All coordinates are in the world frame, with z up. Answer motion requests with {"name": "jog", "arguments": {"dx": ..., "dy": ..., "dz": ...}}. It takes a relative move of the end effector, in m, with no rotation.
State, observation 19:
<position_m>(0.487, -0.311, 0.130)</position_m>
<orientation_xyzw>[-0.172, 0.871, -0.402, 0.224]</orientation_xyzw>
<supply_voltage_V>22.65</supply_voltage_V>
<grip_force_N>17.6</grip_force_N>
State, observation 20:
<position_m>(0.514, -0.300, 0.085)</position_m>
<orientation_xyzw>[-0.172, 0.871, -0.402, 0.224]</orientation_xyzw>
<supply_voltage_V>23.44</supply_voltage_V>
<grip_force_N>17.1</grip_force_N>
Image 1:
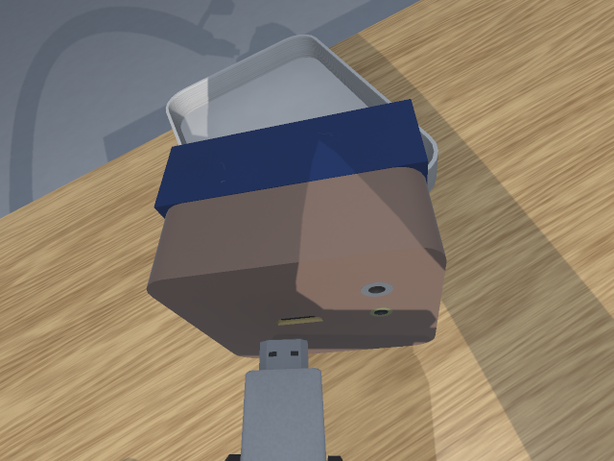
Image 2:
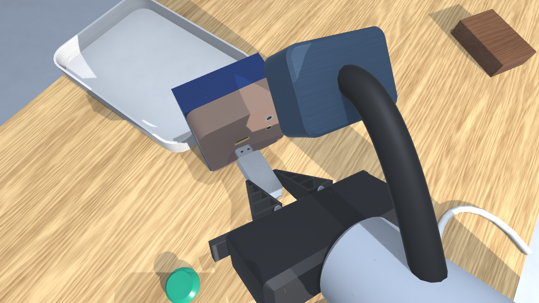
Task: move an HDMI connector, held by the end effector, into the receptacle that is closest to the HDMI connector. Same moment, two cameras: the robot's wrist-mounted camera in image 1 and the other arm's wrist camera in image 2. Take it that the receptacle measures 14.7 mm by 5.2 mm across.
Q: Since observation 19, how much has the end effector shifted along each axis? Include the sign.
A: (0.027, 0.011, -0.045)
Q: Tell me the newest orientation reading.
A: [-0.172, 0.871, -0.402, 0.224]
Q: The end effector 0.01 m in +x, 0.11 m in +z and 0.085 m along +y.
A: {"name": "jog", "arguments": {"dx": 0.010, "dy": 0.085, "dz": 0.110}}
